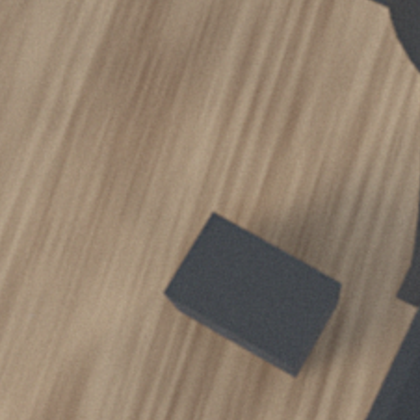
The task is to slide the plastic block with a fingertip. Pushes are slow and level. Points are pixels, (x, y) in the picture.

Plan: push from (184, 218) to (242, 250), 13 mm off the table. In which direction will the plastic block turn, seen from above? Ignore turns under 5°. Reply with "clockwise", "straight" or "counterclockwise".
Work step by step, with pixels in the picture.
In the picture, it goes mostly right.
The center of mass is at (255, 298). Projected to the push's height, it's at (257, 302).
The push's line passes above the center of mass.
Pushing right, above the center of mass, turns it clockwise.
Answer: clockwise
